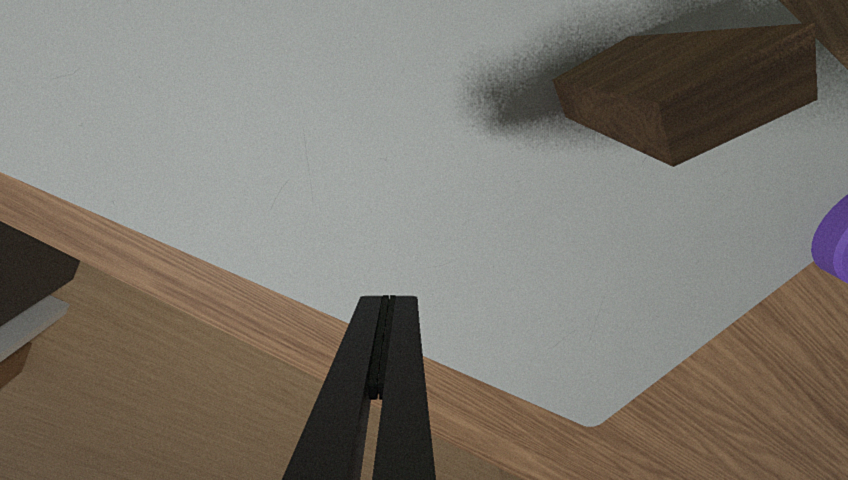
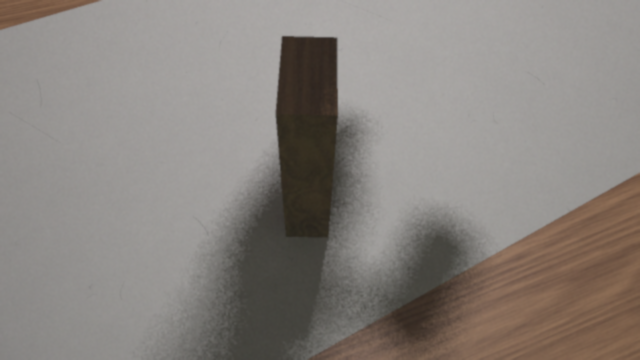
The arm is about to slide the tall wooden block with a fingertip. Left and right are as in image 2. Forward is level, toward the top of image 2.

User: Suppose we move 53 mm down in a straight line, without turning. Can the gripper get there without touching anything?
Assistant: Yes
